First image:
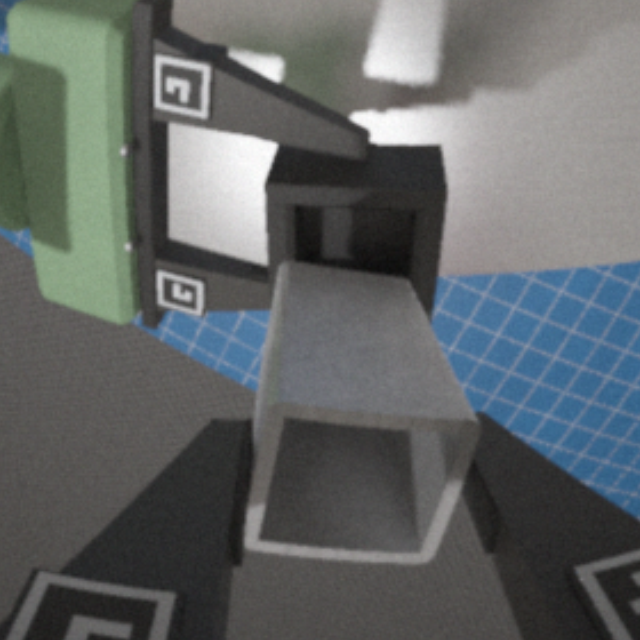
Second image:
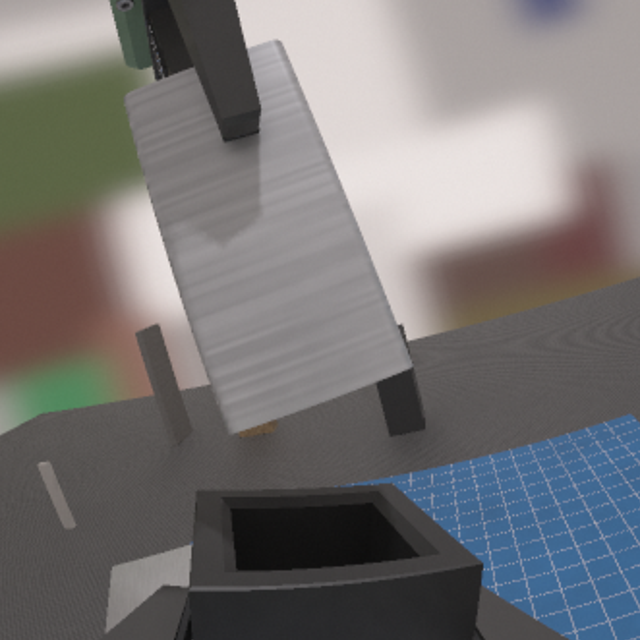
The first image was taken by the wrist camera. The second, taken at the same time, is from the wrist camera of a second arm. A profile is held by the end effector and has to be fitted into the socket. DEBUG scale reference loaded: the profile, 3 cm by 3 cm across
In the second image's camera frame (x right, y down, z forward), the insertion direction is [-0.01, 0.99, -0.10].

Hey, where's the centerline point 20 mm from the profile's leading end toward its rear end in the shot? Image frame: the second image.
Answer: (280, 289)
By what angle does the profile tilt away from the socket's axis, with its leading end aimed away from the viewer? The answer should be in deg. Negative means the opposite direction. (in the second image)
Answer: -4
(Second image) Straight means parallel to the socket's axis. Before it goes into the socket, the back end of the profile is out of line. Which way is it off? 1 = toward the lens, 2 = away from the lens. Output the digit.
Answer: 2
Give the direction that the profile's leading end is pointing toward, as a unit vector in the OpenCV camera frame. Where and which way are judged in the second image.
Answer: [0.35, 0.92, -0.17]
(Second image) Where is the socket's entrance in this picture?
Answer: (316, 525)
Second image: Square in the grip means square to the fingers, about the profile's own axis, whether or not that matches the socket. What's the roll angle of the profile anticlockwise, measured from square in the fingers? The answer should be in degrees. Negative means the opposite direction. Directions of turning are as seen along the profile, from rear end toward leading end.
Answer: -10
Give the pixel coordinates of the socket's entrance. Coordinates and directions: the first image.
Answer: (352, 261)
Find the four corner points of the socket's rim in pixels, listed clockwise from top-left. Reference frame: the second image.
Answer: (230, 500), (372, 494), (425, 550), (236, 566)
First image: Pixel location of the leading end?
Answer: (334, 329)
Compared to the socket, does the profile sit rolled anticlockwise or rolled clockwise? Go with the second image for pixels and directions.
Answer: clockwise
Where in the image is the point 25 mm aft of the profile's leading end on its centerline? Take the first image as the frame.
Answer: (341, 382)
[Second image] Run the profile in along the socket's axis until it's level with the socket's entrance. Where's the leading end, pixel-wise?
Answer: (318, 530)
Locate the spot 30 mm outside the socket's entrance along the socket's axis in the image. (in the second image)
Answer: (318, 370)
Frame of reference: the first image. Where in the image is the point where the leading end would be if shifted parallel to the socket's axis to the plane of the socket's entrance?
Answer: (343, 260)
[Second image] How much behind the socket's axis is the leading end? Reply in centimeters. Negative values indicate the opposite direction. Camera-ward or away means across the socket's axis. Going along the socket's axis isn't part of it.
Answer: -0.25
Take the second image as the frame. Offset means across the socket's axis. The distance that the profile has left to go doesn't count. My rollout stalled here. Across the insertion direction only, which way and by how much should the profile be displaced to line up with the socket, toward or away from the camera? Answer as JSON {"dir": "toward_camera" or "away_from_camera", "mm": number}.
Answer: {"dir": "away_from_camera", "mm": 2.5}
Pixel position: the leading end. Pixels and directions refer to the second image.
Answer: (320, 395)
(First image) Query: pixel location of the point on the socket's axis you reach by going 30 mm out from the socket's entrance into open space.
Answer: (344, 343)
